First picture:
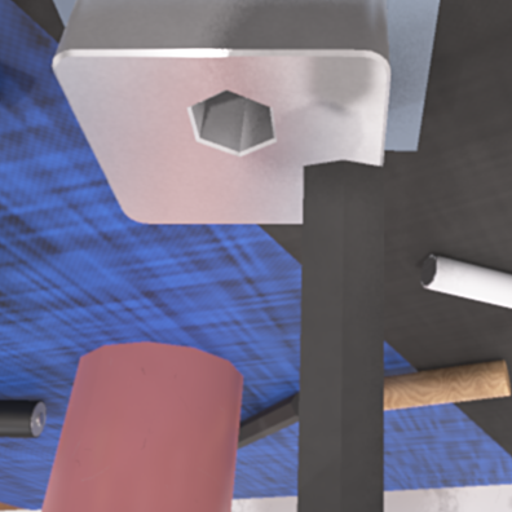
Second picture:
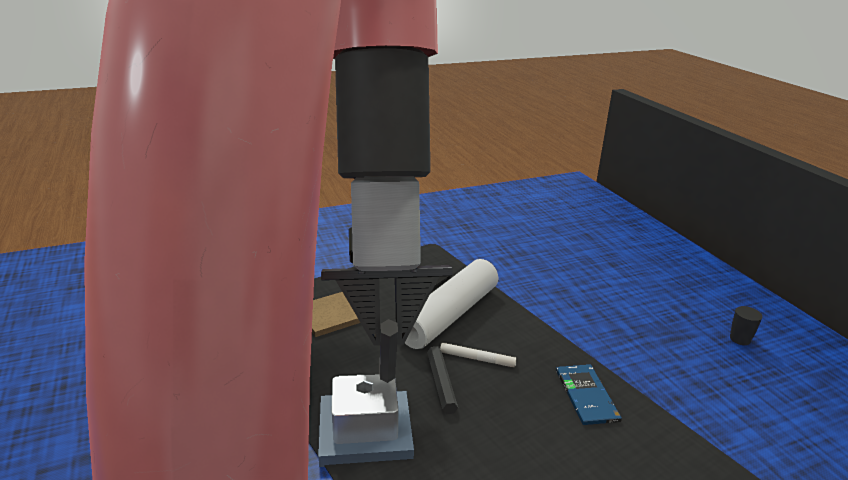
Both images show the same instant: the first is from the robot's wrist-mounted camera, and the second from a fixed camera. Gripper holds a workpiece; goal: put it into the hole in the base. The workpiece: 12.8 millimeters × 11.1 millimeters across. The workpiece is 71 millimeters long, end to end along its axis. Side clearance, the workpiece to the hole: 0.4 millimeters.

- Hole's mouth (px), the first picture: [233, 125]
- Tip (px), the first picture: [343, 172]
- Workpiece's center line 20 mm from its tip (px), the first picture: [342, 312]
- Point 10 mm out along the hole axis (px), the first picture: [226, 176]
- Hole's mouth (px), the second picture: [364, 387]
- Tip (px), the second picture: [387, 374]
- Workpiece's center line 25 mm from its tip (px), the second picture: [387, 359]
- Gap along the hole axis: 0.0099 m
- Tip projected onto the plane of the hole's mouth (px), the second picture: [387, 385]
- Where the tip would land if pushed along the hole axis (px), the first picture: [343, 121]

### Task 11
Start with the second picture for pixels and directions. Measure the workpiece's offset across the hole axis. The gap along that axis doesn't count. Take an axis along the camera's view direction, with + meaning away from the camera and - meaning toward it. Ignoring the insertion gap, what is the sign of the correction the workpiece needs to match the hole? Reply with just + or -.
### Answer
-

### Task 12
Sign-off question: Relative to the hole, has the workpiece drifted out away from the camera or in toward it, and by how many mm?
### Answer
Out away from the camera, 1.5 mm

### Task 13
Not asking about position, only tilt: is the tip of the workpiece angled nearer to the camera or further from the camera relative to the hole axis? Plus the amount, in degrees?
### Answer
24 degrees further

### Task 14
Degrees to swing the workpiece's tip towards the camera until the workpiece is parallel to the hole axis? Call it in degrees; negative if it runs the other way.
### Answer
24

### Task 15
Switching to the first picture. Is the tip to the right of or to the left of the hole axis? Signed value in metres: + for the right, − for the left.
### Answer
0.0167

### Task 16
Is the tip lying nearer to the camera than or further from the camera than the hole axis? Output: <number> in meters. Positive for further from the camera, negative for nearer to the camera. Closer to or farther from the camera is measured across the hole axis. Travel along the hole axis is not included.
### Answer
-0.0029

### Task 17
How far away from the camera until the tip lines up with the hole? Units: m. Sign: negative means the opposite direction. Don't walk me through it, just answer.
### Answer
0.0029

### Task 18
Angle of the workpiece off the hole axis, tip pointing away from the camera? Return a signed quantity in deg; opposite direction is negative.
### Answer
-24
